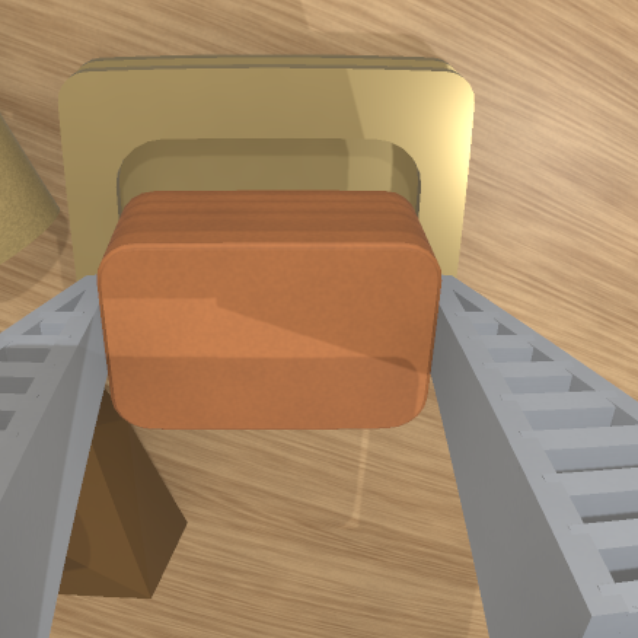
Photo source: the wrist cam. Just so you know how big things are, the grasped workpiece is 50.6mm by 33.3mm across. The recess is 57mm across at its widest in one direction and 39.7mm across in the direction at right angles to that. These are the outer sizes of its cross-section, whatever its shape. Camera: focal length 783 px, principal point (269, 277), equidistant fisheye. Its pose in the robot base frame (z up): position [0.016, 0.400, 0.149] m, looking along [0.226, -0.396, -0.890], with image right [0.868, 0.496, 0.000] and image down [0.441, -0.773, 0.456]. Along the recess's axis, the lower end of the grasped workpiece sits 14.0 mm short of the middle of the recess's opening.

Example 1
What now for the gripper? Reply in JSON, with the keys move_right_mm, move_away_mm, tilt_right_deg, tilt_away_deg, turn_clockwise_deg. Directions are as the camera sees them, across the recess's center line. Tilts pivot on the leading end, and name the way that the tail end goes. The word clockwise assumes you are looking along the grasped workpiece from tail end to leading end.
{"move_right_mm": 0.0, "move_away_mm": -1.3, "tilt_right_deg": 0, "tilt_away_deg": 0, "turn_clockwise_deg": 0}
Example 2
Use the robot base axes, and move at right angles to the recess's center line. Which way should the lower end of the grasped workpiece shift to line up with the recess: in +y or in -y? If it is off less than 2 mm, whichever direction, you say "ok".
ok
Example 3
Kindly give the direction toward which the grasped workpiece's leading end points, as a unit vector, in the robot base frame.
[0.00, 0.00, -1.00]
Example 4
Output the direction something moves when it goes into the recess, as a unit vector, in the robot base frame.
[0.00, 0.00, -1.00]
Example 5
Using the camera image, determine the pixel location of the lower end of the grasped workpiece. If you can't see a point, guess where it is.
(268, 278)
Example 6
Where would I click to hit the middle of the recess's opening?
(268, 238)
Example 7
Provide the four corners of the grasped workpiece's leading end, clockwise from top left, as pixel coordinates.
(122, 194), (414, 193), (400, 353), (137, 354)
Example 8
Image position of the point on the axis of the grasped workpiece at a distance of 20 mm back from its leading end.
(269, 338)
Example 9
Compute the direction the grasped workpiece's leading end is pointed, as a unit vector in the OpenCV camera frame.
[-0.01, -0.46, 0.89]
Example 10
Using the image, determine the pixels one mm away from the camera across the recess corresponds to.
4.8
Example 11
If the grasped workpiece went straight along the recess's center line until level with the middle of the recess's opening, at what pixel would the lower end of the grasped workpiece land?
(268, 244)
